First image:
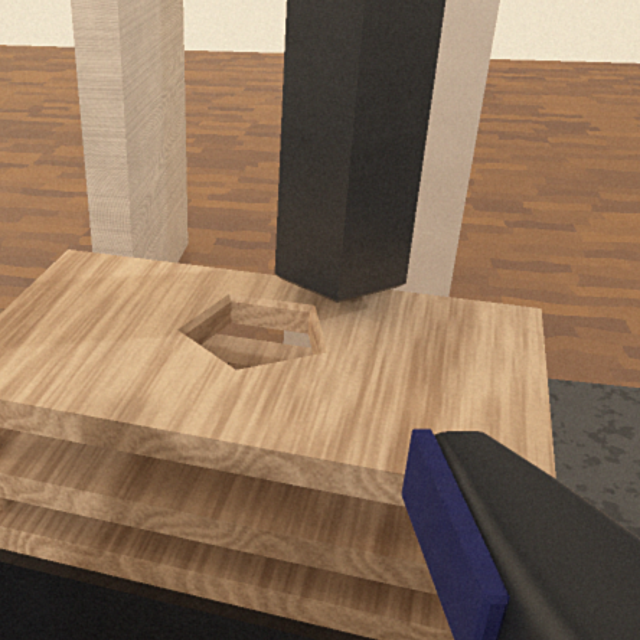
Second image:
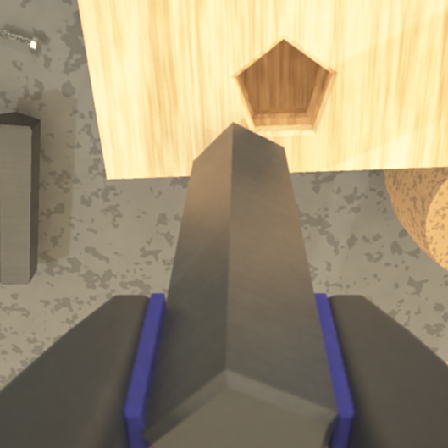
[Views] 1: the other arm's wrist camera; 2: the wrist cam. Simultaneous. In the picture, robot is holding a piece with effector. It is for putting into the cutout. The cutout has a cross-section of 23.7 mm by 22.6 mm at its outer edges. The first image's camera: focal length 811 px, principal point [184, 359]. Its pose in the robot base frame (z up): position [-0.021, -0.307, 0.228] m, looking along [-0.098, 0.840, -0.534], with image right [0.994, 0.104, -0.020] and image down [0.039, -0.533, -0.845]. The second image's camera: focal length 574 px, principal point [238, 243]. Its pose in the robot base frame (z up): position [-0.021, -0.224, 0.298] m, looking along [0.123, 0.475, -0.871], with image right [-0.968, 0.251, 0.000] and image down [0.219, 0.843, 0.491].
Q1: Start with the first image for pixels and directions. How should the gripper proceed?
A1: Twist the piece 7 degrees clockwise, as seen from its tail end. Shift the piece 14.1 mm left and 15.4 mm toward the camera. Then push it straight in.
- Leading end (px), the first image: [339, 275]
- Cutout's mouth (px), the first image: [256, 328]
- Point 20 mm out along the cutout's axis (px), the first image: [260, 220]
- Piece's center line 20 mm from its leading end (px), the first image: [349, 170]
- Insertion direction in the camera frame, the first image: [0.02, 0.85, 0.53]
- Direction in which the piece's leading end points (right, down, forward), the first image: [0.02, 0.85, 0.53]
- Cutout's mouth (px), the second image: [283, 92]
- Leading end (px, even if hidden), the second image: [240, 166]
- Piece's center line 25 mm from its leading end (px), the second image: [241, 209]
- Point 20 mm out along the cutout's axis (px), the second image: [290, 116]
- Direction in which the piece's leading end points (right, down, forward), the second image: [0.00, -0.49, 0.87]
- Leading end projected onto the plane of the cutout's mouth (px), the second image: [240, 161]
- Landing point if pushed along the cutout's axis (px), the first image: [338, 291]
